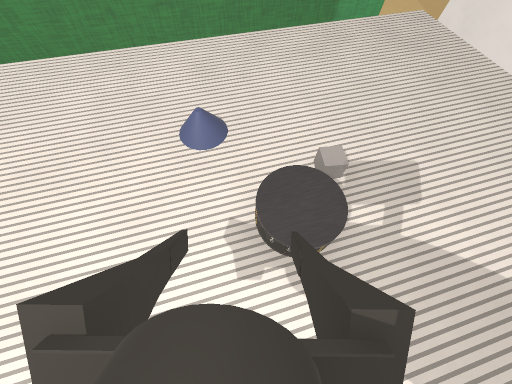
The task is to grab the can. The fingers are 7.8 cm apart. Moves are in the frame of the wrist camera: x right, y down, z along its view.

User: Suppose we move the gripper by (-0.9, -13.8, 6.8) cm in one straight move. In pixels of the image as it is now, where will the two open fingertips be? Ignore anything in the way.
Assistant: (199, 96) and (272, 98)

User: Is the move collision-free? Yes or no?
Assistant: Yes

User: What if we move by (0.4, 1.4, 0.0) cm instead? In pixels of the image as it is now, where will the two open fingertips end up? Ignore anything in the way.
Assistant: (192, 258) and (295, 260)

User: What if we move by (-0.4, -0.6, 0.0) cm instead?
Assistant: (183, 232) and (285, 234)

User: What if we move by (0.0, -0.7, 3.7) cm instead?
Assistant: (200, 224) and (284, 225)

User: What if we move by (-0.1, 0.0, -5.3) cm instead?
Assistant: (156, 261) and (305, 264)
